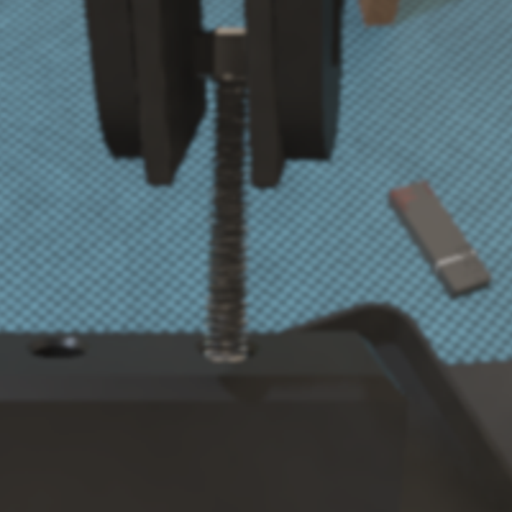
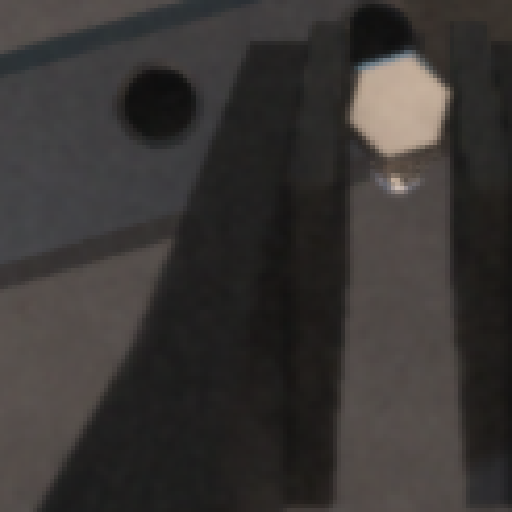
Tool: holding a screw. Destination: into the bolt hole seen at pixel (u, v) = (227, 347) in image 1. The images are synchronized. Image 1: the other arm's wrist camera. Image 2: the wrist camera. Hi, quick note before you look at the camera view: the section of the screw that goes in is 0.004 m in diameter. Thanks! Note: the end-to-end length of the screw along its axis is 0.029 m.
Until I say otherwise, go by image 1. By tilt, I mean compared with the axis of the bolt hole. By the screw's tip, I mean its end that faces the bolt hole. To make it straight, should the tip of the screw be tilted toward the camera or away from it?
The tip should be tilted 9° away from the camera.

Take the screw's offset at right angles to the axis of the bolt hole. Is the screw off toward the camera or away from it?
toward

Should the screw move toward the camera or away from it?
away
